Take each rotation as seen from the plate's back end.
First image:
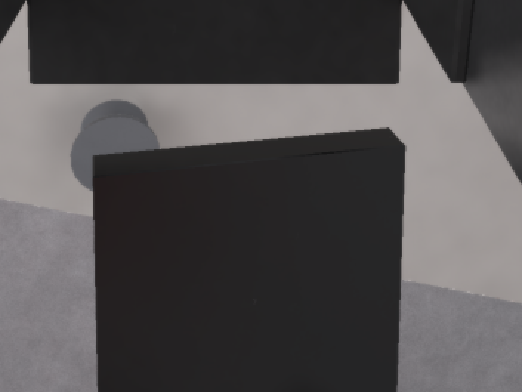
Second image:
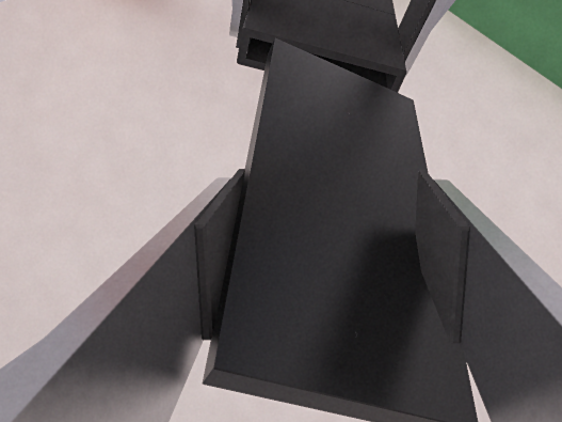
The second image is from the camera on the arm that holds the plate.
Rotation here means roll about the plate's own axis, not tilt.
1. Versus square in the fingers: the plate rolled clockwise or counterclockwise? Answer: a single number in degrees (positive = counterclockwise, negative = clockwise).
-26
